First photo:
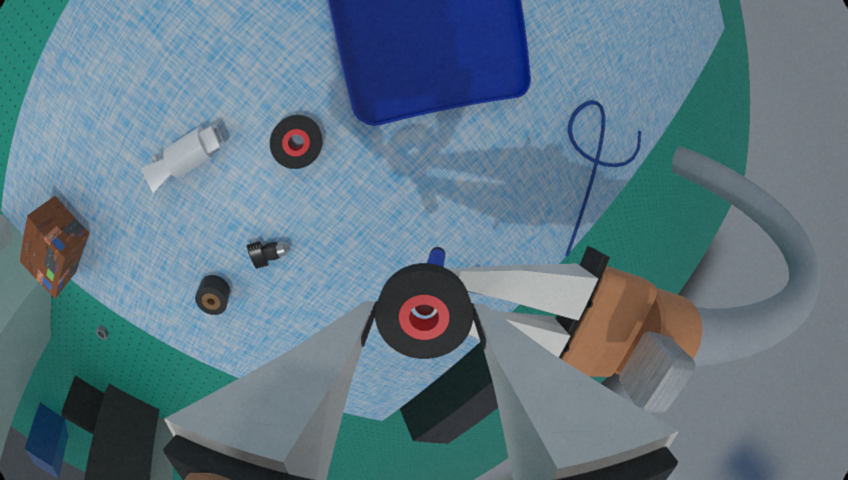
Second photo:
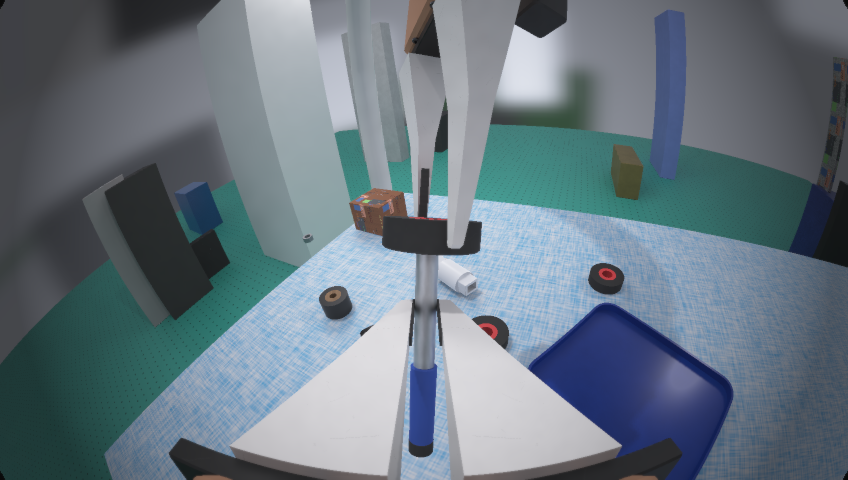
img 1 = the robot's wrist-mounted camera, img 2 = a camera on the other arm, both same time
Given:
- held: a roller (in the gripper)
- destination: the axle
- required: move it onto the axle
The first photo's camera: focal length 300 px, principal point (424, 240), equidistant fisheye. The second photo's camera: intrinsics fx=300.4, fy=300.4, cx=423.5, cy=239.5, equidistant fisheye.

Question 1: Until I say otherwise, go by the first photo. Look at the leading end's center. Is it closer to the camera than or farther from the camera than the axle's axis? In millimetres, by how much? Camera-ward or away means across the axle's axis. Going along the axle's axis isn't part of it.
1.5 mm closer

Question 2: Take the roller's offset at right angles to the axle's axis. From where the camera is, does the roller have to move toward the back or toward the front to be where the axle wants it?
back

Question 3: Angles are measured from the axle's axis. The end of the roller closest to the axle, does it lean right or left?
It leans left.

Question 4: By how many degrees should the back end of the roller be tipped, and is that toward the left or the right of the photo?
5°, toward the left.

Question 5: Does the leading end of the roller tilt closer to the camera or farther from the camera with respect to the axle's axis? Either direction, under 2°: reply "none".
none

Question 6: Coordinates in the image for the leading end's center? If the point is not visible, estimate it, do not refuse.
(424, 306)

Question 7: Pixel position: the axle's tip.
(424, 306)

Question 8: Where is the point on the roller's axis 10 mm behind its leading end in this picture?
(424, 315)

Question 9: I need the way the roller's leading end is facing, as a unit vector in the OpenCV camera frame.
[0.01, -0.19, 0.98]

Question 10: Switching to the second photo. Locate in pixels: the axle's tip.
(427, 254)

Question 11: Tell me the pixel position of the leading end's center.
(430, 248)

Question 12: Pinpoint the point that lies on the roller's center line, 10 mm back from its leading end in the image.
(432, 225)

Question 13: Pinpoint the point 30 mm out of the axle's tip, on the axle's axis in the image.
(429, 186)

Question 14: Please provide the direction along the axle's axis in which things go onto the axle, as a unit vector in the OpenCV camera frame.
[-0.03, 1.00, 0.01]

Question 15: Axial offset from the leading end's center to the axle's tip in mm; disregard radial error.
2.8 mm

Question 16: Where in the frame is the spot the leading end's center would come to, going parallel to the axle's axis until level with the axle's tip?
(430, 254)

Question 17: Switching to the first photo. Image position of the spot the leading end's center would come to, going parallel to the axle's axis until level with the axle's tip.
(425, 303)
